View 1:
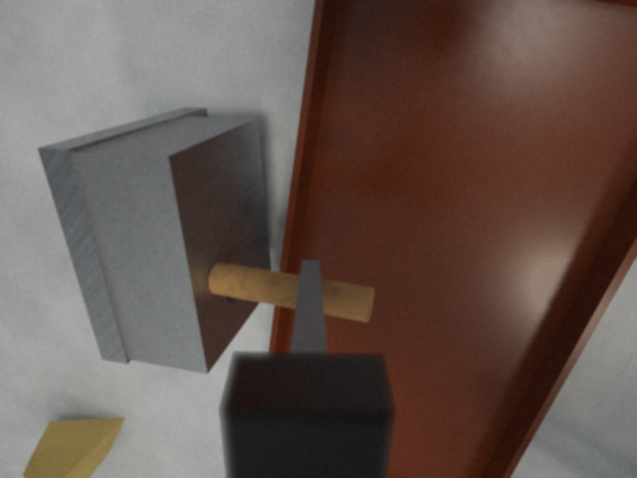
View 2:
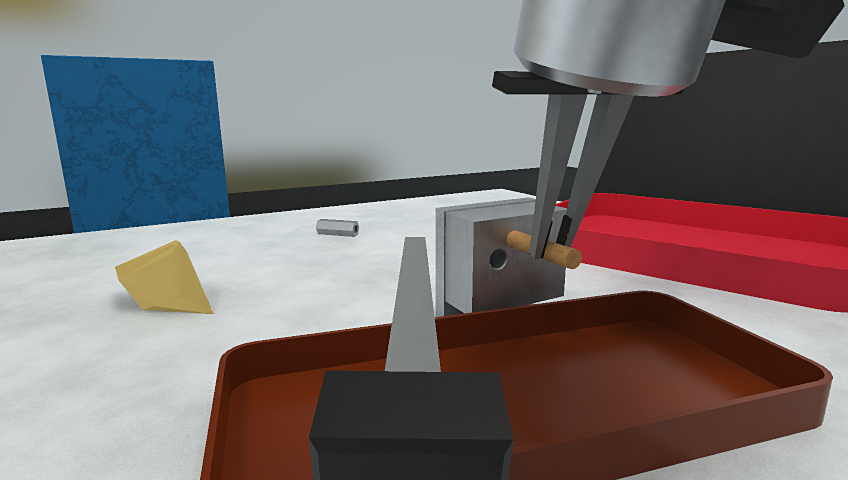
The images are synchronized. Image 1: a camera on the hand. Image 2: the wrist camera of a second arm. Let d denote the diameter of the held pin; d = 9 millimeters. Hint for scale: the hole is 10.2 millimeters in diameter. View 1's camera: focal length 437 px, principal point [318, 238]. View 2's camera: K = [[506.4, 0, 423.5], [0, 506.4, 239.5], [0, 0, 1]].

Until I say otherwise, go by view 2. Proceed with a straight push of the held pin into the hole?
Not yet. Swing the held pin's back end 3° away from the viewer, pivoting on its tip. Move the held pin 12 mm toward the bottom of the picture and 4 mm toward the viewer. Then push it straight in.
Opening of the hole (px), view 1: [234, 288]
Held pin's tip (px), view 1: [217, 277]
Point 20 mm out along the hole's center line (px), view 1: [295, 295]
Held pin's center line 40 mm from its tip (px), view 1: [355, 302]
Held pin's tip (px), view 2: [513, 239]
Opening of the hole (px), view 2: [498, 259]
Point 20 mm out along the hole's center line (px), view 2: [524, 270]
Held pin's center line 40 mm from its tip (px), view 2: [567, 257]
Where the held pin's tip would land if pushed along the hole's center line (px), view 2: [513, 239]
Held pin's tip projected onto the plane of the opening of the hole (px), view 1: [216, 277]

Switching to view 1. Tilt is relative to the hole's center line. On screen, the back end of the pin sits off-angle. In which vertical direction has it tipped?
Down

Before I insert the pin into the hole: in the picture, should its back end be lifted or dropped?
Lifted
